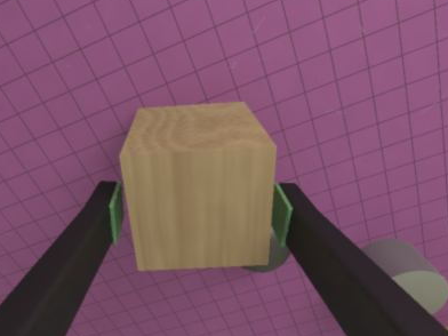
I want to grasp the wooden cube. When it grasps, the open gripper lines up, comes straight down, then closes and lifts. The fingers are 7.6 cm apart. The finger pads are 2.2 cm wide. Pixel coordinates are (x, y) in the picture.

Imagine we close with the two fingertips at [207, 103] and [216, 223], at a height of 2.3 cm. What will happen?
It's held firmly, and lifts cleanly.
